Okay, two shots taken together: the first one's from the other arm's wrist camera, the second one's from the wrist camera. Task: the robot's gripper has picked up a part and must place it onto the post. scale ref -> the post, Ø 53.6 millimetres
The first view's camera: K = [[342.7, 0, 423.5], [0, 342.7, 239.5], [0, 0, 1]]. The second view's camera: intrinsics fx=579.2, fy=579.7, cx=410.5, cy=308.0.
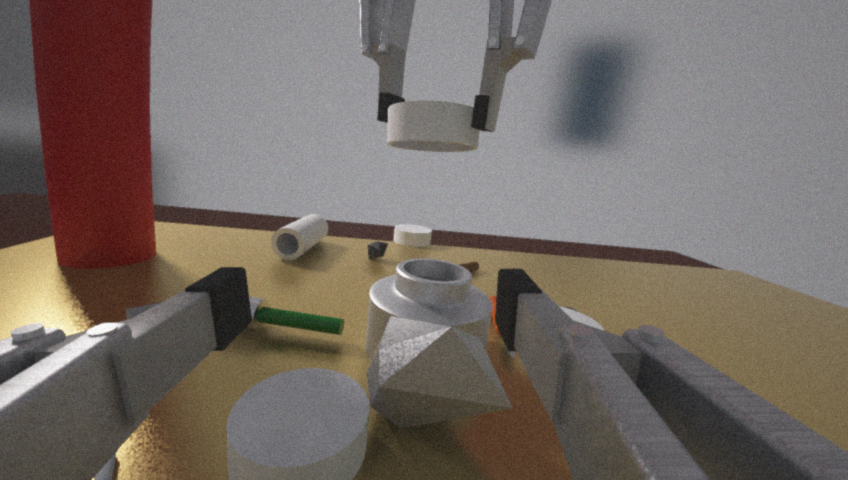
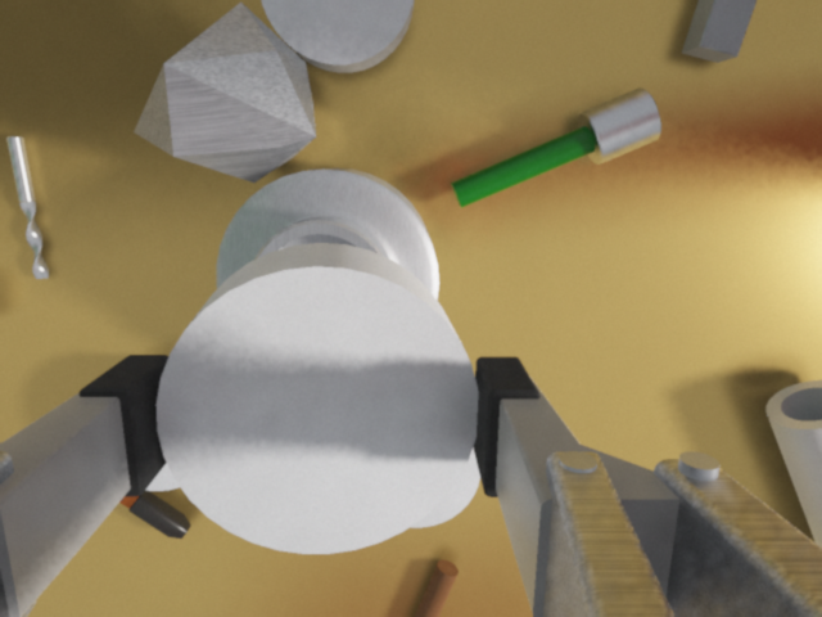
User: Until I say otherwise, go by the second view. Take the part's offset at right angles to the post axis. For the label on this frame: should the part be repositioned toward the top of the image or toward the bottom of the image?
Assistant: Bottom
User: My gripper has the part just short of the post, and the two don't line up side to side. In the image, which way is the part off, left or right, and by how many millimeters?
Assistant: Right, 12.4 mm
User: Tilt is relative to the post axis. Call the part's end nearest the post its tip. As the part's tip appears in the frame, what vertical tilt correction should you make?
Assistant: Tip tilted down
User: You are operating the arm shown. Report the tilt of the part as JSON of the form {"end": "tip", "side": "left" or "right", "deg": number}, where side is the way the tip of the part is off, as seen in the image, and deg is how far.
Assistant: {"end": "tip", "side": "left", "deg": 6}
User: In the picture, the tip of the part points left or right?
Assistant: left
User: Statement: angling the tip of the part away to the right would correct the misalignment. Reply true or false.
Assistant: true
